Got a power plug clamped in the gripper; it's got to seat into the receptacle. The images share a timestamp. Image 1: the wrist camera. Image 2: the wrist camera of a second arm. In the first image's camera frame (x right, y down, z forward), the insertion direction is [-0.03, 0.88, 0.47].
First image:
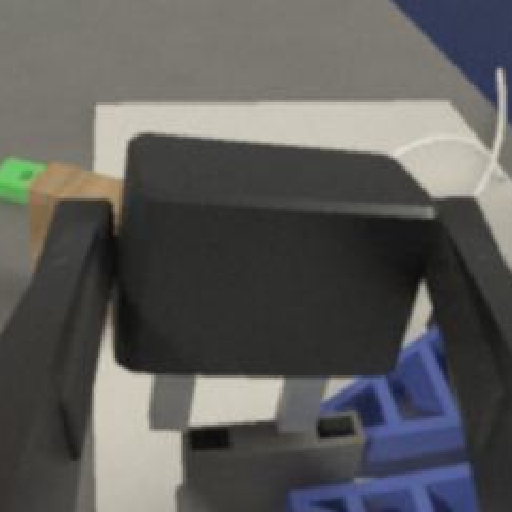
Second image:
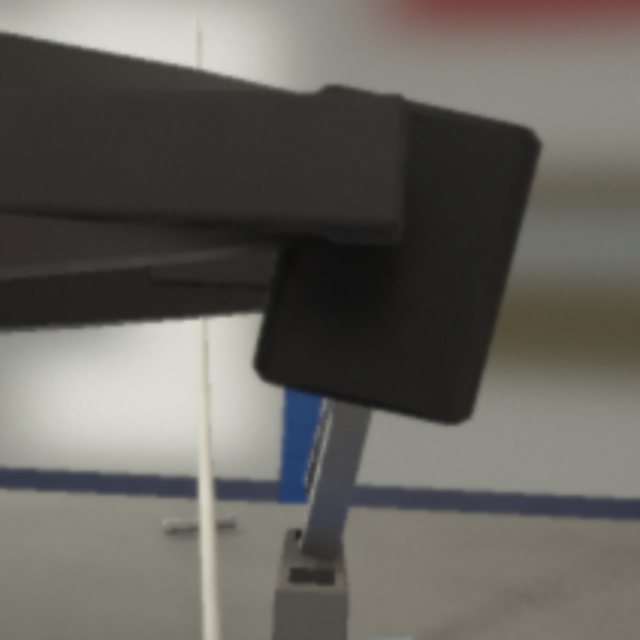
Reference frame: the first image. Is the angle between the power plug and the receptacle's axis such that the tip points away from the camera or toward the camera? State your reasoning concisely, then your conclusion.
If it were straight, the power plug would be seen about 38° from end-on
It's seen about 50° from end-on
Its back end leans 50 - 38 = 12° away from the camera, so its tip points toward the camera
Answer: toward

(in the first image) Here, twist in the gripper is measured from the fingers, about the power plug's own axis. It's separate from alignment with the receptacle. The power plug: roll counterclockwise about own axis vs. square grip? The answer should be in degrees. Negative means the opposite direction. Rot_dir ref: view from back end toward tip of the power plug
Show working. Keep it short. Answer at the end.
Across its tip, its midline runs from (148, 424) to (311, 426)
Square in the fingers, that would run from (148, 416) to (313, 434)
So it's rolled about 9° counterclockwise
Answer: 9

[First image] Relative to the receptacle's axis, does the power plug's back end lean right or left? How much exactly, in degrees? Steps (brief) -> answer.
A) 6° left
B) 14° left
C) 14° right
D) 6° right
Tip at (231, 426)
30 mm back along its center line: (262, 278)
If it were straight, that would be at (237, 300)
The difference has a component of 21.8 px right
At about 6.78 px/mm, that's 21.8 / 6.78 = 3.2 mm
Its back end leans asin(3.2 / 30) = 6° that way, so its tip points left
Answer: D

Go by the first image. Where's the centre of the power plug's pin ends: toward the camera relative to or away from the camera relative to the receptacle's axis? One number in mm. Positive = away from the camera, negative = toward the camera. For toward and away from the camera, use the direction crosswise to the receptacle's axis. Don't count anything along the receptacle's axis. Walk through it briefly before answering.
The first image: tip at (231, 426), receptacle at (273, 434)
The second image: tip at (318, 518), receptacle at (313, 553)
Let g be the gap along the axis, d the offset away from the first image's camera, and s the offset to the right in the first image
s ≈ -7.2 mm
In the first image it looks 0.5 mm out along the axis: 0.6 g + 0.8 d + 0.03 s = 0.5
In the second image it looks 4.2 mm out along the axis: 0.98 g - 0.04 d - 0.2 s = 4.2
Solving: g = 2.8 mm, d = -1.2 mm
Answer: -1.2

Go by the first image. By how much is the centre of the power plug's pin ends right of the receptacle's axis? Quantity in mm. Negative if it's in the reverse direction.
-7.2

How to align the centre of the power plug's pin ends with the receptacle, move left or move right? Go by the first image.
right
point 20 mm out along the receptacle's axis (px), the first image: (281, 358)
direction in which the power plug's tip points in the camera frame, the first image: [-0.15, 0.95, 0.28]
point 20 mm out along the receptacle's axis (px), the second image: (321, 379)
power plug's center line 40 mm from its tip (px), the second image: (394, 196)
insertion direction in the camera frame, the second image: [-0.05, 1.00, -0.01]
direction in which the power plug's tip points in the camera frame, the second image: [-0.22, 0.97, 0.14]
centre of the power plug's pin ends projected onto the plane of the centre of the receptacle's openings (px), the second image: (316, 541)
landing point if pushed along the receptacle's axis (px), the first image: (231, 436)
